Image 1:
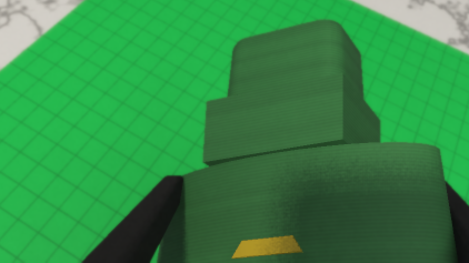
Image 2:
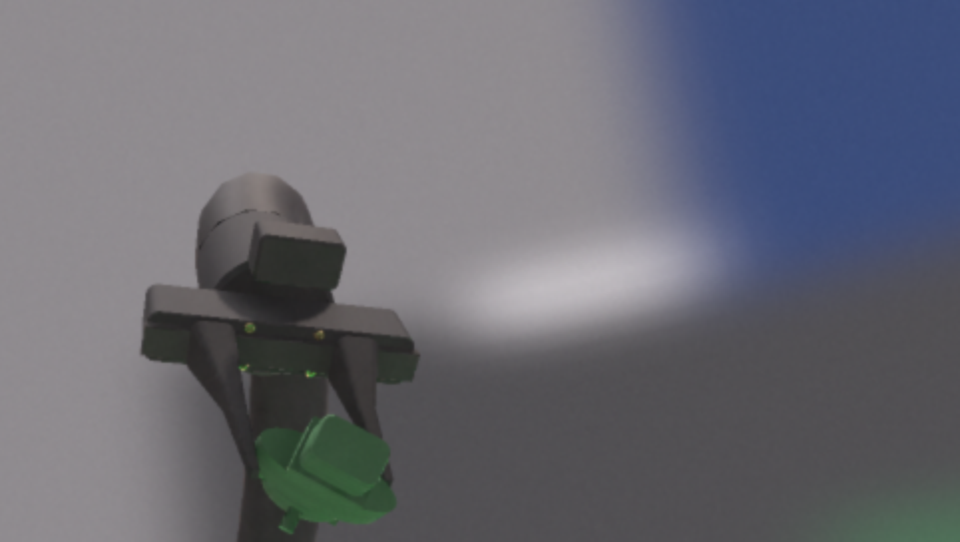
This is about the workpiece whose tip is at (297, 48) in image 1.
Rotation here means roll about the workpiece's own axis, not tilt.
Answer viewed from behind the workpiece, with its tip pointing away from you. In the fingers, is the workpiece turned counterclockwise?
Yes
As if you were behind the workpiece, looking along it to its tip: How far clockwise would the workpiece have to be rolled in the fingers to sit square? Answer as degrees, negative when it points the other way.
+24.4
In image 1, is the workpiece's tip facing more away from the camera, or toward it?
Away
